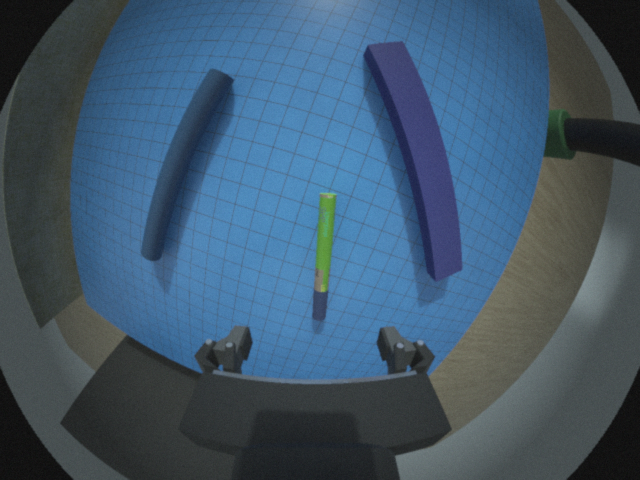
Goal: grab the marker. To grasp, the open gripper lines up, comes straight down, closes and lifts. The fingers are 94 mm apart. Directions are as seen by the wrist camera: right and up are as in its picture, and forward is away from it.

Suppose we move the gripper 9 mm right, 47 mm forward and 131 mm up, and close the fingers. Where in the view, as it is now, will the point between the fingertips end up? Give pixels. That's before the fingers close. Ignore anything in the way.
[325, 174]

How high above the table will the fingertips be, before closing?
6 mm

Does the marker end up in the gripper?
No.
